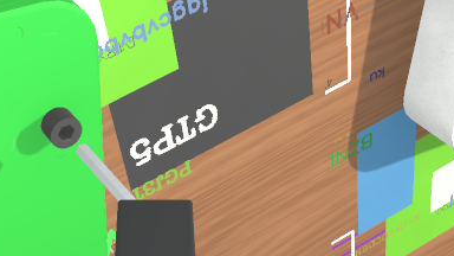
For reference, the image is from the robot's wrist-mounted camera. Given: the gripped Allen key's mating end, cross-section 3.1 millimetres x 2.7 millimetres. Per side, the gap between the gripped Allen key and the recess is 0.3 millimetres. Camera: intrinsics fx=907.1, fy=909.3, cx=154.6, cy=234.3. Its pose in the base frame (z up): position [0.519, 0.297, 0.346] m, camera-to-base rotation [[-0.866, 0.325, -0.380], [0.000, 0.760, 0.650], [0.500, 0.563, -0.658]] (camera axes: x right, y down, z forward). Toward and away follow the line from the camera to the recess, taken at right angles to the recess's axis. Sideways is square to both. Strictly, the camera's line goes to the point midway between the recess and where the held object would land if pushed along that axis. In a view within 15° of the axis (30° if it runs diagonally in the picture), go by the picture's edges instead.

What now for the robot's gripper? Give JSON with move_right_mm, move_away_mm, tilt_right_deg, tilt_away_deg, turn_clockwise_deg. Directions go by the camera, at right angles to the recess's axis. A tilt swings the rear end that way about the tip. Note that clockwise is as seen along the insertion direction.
{"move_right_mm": -0.2, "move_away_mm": -0.1, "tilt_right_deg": 0, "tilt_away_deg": 0, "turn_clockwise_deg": 0}
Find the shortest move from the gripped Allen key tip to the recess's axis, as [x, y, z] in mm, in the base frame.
[0.2, 0.0, 0.0]
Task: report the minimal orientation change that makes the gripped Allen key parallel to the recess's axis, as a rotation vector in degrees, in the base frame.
[0, 0, 0]
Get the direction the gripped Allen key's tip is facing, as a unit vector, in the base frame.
[0.00, 0.00, -1.00]
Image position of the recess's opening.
(66, 133)
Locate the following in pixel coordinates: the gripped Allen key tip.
(82, 149)
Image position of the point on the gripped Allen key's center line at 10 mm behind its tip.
(104, 175)
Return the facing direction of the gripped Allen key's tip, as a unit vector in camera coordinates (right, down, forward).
[-0.50, -0.56, 0.66]
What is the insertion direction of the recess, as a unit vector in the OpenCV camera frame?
[-0.50, -0.56, 0.66]
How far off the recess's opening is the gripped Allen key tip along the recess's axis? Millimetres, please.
6.8 mm
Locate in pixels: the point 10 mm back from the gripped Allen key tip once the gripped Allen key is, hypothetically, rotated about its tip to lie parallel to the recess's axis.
(104, 175)
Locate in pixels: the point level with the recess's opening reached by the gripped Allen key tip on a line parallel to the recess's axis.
(67, 133)
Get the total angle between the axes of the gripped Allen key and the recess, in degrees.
0
